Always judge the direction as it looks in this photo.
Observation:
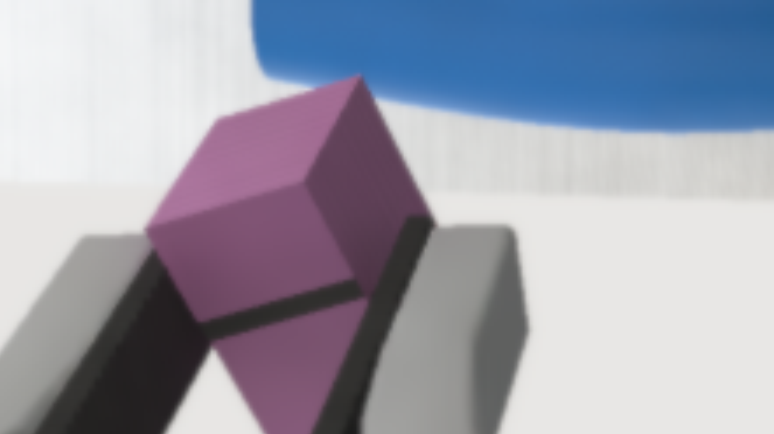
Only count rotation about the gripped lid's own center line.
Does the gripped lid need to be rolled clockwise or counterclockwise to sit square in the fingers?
Clockwise
